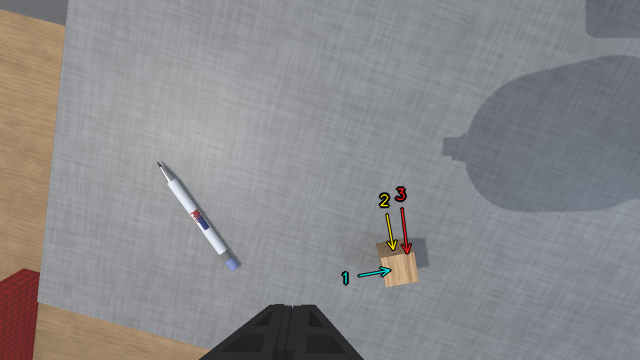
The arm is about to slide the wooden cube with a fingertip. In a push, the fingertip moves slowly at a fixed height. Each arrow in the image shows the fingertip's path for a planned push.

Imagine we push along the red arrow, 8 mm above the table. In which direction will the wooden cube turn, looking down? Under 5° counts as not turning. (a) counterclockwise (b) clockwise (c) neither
b
